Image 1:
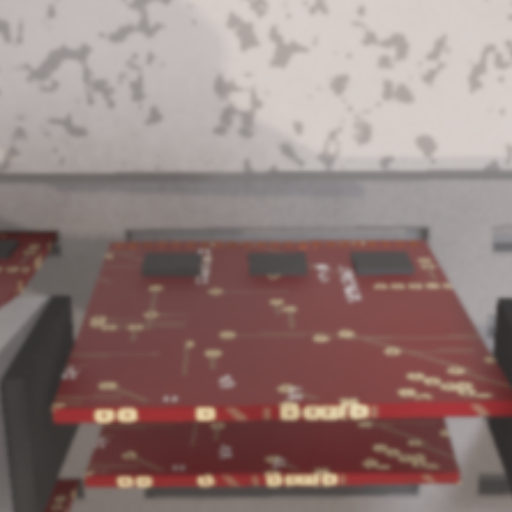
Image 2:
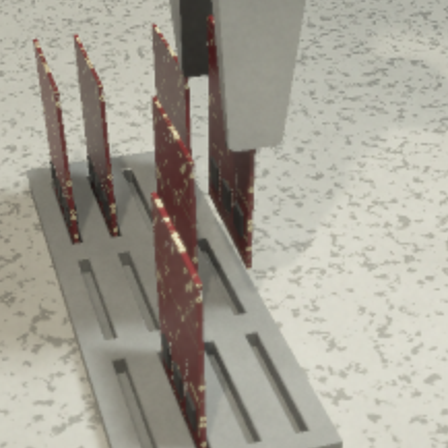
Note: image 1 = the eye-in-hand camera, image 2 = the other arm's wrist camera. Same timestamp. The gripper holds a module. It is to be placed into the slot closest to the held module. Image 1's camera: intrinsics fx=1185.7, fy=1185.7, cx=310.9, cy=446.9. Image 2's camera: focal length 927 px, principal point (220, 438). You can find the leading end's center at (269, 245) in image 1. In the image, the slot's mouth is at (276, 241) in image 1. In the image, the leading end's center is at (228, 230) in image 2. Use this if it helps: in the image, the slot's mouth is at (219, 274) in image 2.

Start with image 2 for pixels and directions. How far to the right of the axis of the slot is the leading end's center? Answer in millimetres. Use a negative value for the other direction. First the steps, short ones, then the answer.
Leading end at (228, 230), slot at (219, 274)
Gap along the axis ≈ 16.3 mm
Pushed straight in, it lands at (229, 270)
Its miss has a component of 9.7 px to the right
Scale that way ≈ 2.86 px/mm
Offset = 9.7 / 2.86 = 3.4 mm
Answer: 3.4

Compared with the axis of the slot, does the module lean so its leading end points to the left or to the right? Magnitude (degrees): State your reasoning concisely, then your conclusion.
Leading end at (228, 230)
20 mm back along its center line: (229, 177)
If it were straight, that would be at (228, 175)
The difference has a component of 0.9 px to the right
At about 3.1 px/mm, that's 0.9 / 3.1 = 0.3 mm
Its back end leans asin(0.3 / 20) = 1° that way, so its leading end points to the left
Answer: 1° left

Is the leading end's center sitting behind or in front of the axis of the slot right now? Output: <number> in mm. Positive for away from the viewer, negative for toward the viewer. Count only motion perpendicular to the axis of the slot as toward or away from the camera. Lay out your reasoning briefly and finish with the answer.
Image 2: leading end at (228, 230), slot at (219, 274)
Image 1: leading end at (269, 245), slot at (276, 241)
Let g be the gap along the axis, d the offset away from image 2's camera, and s the offset to the right in image 2
s ≈ 3.4 mm
In image 2 it looks 14.6 mm out along the axis: 0.83 g + 0.56 d = 14.6
In image 1 it looks -1.1 mm across the axis (right is positive): -0.98 d + 0.22 s = -1.1
Solving: g = 16.3 mm, d = 1.9 mm
Answer: 1.9

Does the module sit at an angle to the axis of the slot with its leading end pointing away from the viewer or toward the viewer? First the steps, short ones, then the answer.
Leading end at (228, 230)
20 mm back along its center line: (229, 177)
If it were straight, that would be at (228, 175)
The difference has a component of 1.5 px toward the viewer
At about 1.55 px/mm, that's 1.5 / 1.55 = 1.0 mm
Its back end leans asin(1.0 / 20) = 3° that way, so its leading end points away from the viewer
Answer: away
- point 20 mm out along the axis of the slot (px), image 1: (275, 278)
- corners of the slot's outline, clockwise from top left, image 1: (125, 230), (427, 228), (426, 252), (127, 255)
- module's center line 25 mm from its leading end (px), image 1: (275, 298)
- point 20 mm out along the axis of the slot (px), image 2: (218, 223)
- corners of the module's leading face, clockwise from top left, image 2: (208, 194), (213, 194), (250, 268), (246, 269)
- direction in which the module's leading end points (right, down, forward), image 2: [-0.01, 0.68, 0.73]
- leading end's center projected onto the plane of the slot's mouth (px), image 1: (271, 218)
